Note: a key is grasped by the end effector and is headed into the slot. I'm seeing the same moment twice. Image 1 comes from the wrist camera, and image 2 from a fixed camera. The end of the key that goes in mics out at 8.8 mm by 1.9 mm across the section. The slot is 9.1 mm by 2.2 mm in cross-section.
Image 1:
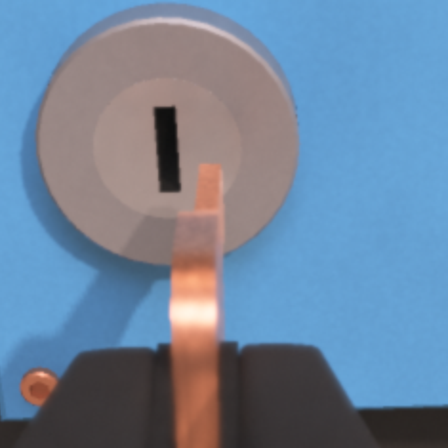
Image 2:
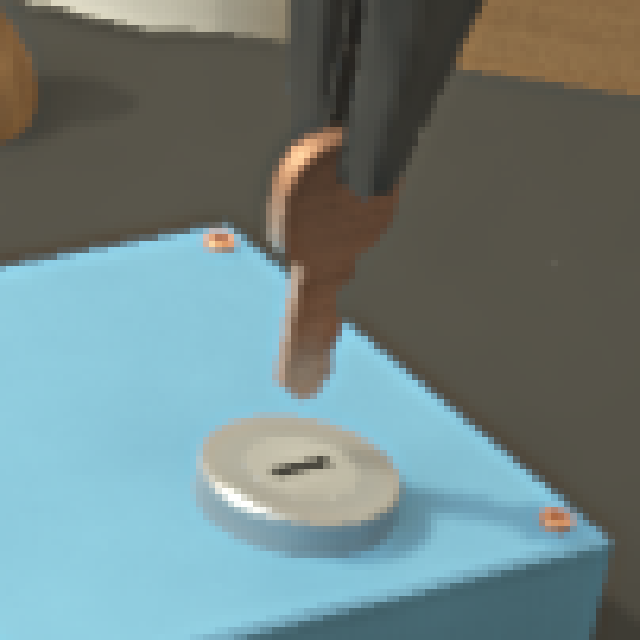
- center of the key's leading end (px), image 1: (213, 197)
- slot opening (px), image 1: (167, 150)
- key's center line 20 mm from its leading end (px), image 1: (205, 286)
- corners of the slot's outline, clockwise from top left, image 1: (153, 106), (175, 105), (181, 191), (159, 192)
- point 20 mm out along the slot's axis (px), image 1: (156, 236)
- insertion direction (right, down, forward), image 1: [0.00, -0.50, 0.87]
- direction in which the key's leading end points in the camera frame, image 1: [0.02, -0.46, 0.89]
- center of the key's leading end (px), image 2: (302, 395)
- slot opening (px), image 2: (301, 466)
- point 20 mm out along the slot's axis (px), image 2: (328, 332)
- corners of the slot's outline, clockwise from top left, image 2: (268, 469), (324, 456), (334, 464), (278, 477)
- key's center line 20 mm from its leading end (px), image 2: (324, 262)
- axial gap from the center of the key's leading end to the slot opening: 7.7 mm
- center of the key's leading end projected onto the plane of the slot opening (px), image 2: (293, 446)
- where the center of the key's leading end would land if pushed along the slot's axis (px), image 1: (214, 166)

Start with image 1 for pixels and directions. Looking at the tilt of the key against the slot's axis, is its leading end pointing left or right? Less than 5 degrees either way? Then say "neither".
neither

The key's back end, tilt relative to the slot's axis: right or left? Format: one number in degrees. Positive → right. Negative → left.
-1

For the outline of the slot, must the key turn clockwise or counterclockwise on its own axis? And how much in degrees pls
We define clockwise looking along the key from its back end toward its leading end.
1 degree counterclockwise

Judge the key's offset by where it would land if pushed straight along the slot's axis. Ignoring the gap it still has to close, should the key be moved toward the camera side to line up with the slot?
Yes

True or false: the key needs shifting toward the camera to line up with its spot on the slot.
True

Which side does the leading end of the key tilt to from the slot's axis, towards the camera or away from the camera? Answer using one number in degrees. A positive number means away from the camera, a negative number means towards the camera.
3

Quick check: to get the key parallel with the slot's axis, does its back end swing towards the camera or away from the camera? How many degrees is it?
3 degrees away

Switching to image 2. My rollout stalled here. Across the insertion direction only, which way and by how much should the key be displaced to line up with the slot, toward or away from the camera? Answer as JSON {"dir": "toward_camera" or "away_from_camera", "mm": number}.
{"dir": "toward_camera", "mm": 4.7}

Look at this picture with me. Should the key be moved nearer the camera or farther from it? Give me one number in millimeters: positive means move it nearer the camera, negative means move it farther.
+4.7 mm
